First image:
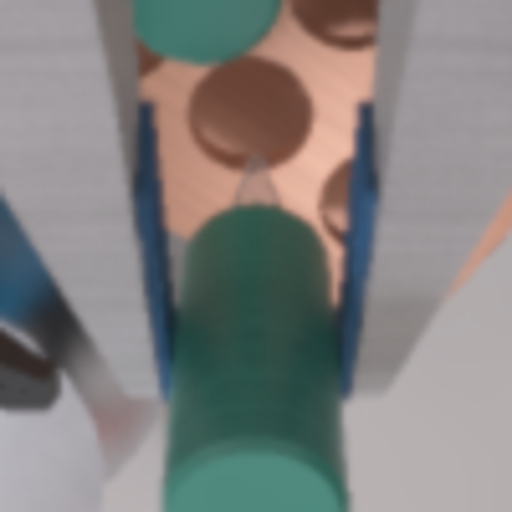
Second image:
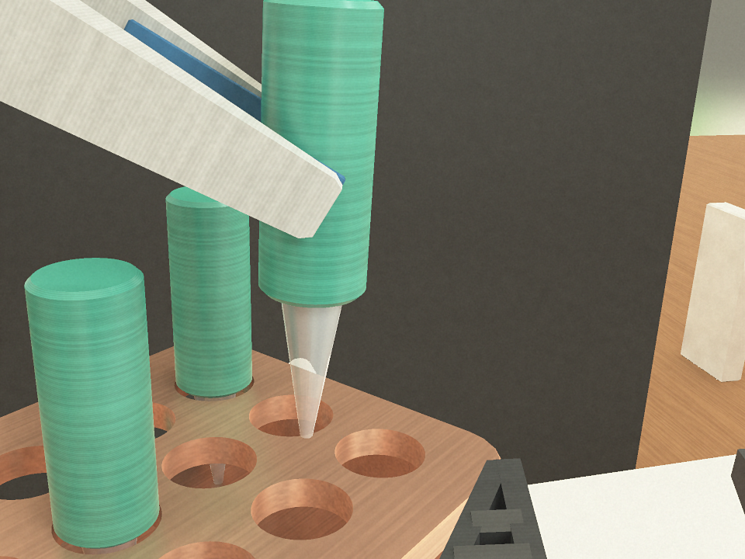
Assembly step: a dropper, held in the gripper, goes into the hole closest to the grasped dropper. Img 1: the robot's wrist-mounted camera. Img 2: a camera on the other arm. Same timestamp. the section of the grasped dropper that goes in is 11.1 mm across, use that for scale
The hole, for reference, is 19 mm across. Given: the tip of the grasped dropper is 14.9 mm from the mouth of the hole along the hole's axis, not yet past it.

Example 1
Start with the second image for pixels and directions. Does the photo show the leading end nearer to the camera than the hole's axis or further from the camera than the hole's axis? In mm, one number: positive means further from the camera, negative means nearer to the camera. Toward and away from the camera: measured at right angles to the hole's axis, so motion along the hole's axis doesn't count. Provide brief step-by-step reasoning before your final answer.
The second image: leading end at (306, 435), hole at (302, 507)
The first image: leading end at (256, 161), hole at (250, 115)
Let g be the gap along the axis, d the offset away from the second image's camera, and s the offset to the right in the second image
s ≈ 0.7 mm
In the second image it looks 12.6 mm out along the axis: 0.81 g + 0.58 d = 12.6
In the first image it looks 0.9 mm across the axis (right is positive): 1.0 d + 0.08 s = 0.9
Solving: g = 15.0 mm, d = 0.8 mm
Answer: 0.8
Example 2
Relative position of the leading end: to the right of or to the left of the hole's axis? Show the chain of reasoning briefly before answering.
Leading end at (306, 435), hole at (302, 507)
Gap along the axis ≈ 14.9 mm
Pushed straight in, it lands at (306, 504)
Its miss has a component of 3.7 px to the right
Scale that way ≈ 5.38 px/mm
Offset = 3.7 / 5.38 = 0.7 mm
Answer: Right
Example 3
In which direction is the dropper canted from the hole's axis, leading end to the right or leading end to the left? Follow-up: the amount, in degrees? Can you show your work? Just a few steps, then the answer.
Leading end at (306, 435)
50 mm back along its center line: (317, 162)
If it were straight, that would be at (307, 162)
The difference has a component of 9.8 px to the right
At about 6.26 px/mm, that's 9.8 / 6.26 = 1.6 mm
Its back end leans asin(1.6 / 50) = 2° that way, so its leading end points to the left
Answer: 2° left
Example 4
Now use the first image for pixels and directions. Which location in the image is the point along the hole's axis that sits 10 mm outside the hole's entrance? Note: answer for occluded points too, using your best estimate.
(250, 143)
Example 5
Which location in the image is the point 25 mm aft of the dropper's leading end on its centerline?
(256, 251)
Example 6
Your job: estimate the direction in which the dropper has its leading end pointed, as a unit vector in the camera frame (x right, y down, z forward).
[0.00, -0.57, 0.82]
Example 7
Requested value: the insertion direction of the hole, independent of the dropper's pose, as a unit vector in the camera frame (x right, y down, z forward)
[0.00, -0.54, 0.84]
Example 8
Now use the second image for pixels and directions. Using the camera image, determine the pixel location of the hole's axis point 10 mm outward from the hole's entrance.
(302, 461)
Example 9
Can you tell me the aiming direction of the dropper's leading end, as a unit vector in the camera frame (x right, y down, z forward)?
[-0.06, 0.94, 0.34]
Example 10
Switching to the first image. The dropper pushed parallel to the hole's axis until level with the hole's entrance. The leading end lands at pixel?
(256, 119)
